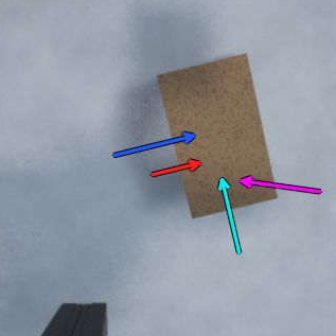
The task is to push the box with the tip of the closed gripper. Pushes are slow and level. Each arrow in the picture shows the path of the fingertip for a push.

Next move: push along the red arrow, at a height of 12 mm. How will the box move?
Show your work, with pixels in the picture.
The push goes from (152, 174) to (198, 163).
In the picture, it goes mostly right.
The center of mass is at (212, 132). Projected to the push's height, it's at (208, 129).
The push's line passes below the center of mass.
Pushing right, below the center of mass, turns it counterclockwise.
Answer: It slides, and turns counterclockwise by about 30° (seen from above).
